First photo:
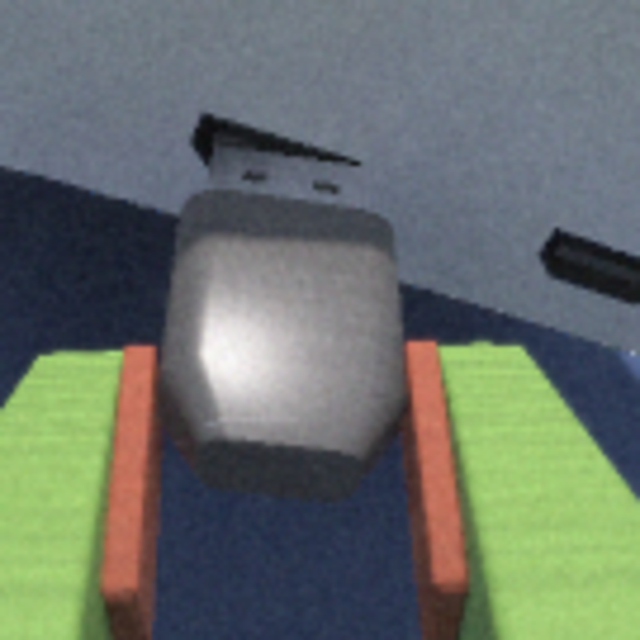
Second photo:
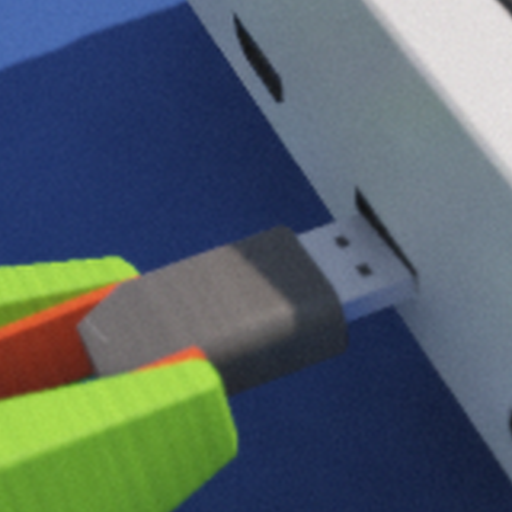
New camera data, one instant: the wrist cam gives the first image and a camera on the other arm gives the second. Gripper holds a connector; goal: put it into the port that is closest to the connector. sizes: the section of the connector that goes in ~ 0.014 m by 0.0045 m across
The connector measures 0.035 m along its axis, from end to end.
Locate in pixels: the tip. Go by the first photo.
[287, 174]

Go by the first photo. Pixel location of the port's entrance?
[272, 161]

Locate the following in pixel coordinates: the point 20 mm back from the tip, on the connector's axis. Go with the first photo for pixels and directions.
[282, 323]

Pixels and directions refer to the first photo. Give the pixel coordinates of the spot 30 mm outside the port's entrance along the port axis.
[270, 405]

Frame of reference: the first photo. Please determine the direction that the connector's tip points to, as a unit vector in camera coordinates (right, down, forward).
[0.00, -0.71, 0.70]

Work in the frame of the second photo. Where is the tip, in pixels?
[390, 259]

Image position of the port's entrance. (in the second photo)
[385, 243]

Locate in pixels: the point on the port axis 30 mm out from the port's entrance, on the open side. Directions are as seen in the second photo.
[137, 340]

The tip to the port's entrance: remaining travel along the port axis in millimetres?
0.3 mm

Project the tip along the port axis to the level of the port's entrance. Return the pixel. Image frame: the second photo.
[392, 258]

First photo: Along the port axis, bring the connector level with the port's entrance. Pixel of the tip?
[287, 172]

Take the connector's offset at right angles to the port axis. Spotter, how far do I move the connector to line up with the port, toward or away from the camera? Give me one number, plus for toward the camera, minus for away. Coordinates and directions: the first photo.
+1.3 mm

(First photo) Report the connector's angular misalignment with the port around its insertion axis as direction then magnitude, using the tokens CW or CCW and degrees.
CCW 12

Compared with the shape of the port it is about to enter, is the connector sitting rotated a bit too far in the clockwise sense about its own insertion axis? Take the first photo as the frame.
No

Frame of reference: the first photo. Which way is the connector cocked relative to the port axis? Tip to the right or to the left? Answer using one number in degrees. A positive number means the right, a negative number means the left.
1

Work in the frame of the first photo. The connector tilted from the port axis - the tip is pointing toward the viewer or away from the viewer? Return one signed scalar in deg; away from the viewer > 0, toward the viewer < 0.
1

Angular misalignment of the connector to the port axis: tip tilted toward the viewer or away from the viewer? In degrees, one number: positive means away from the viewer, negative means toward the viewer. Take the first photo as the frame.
1
